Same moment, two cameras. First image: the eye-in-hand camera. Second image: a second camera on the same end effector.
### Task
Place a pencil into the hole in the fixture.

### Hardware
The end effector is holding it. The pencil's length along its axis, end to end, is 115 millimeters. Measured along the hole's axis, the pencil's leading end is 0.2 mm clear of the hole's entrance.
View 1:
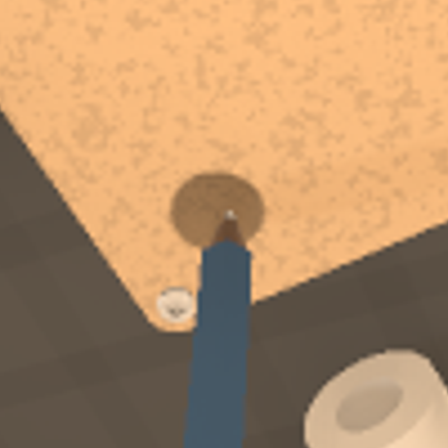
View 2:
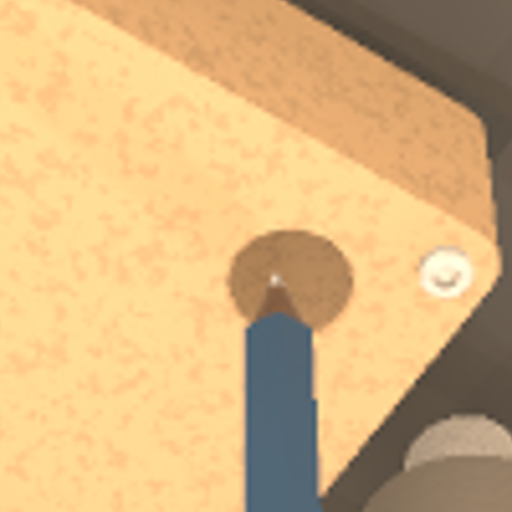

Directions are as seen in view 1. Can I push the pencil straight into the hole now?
Yes. It's lined up and straight, so push it straight in.
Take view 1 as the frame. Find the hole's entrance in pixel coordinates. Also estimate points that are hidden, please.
(217, 214)
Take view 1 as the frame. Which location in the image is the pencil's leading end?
(230, 211)
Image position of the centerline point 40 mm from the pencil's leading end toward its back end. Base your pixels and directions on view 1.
(217, 396)
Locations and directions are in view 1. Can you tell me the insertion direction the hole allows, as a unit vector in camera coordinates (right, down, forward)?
[0.05, -0.69, 0.72]
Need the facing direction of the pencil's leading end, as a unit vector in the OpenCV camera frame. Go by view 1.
[0.07, -0.72, 0.70]
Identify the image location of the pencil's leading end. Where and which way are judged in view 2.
(276, 276)
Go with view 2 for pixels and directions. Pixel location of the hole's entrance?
(290, 286)
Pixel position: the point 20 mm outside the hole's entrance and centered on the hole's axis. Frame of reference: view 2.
(287, 397)
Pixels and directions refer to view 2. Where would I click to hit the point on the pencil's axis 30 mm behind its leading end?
(280, 450)
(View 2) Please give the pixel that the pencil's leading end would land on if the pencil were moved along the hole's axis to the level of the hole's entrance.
(276, 276)
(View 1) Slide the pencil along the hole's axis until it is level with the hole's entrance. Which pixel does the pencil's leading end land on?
(230, 211)
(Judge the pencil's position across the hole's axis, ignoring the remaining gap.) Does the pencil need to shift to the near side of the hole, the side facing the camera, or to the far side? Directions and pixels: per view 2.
far
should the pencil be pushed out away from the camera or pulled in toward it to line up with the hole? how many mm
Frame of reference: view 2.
pushed out away from the camera, 1 mm
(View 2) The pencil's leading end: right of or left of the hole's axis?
left
